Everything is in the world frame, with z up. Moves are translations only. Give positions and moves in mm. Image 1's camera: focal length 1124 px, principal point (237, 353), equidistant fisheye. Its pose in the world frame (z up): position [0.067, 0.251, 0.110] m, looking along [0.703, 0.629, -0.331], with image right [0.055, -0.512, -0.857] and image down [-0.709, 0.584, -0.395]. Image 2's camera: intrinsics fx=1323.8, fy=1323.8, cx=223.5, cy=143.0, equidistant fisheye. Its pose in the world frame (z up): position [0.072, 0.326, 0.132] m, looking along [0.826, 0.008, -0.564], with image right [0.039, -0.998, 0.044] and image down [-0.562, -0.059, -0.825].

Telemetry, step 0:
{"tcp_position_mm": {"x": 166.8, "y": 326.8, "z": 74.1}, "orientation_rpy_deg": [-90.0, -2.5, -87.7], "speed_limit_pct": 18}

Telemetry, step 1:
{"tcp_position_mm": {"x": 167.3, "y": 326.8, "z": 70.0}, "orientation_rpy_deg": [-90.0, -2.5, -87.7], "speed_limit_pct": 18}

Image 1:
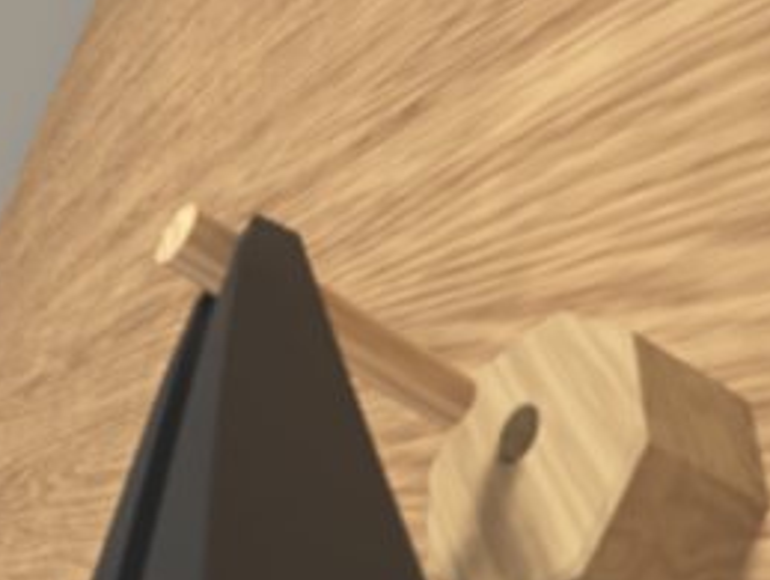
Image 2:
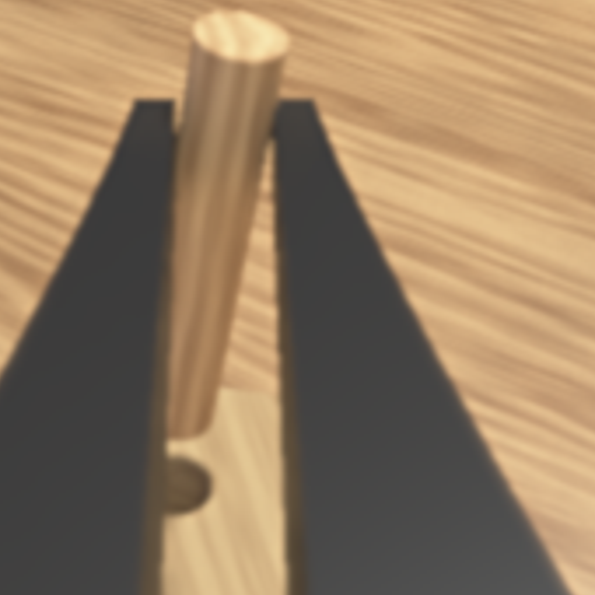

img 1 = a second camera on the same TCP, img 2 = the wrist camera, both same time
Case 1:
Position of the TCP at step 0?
{"x": 166.8, "y": 326.8, "z": 74.1}
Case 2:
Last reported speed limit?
18%
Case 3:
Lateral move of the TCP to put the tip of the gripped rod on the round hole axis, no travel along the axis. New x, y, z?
{"x": 167.1, "y": 326.9, "z": 70.0}
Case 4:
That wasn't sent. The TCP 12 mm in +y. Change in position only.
{"x": 0.0, "y": 12.0, "z": 0.0}
